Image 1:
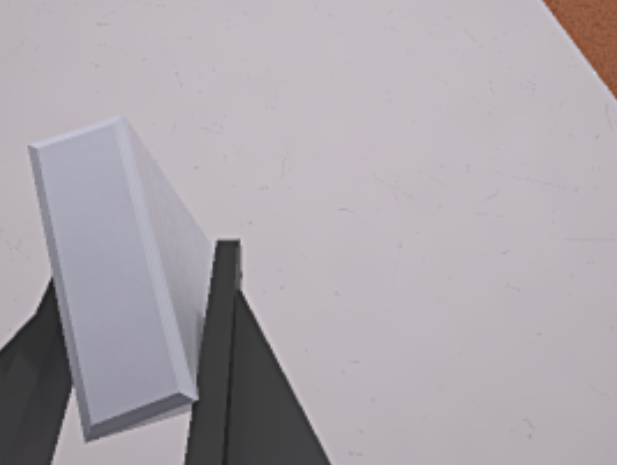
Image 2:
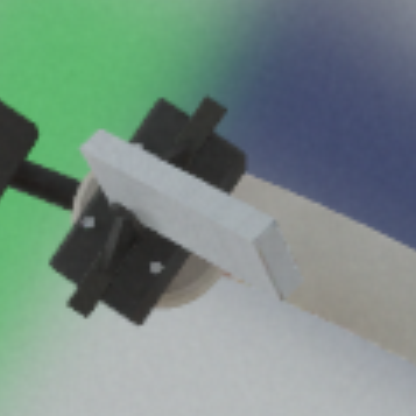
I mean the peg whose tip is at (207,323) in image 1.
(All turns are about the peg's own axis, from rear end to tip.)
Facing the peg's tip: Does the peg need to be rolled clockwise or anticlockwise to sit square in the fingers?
anticlockwise
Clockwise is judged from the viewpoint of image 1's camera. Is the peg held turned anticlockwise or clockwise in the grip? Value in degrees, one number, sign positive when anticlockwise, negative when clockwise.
18
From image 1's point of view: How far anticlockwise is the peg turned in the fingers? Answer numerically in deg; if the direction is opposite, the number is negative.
18
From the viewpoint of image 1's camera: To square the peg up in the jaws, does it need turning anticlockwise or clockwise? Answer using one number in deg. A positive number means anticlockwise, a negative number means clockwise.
-18
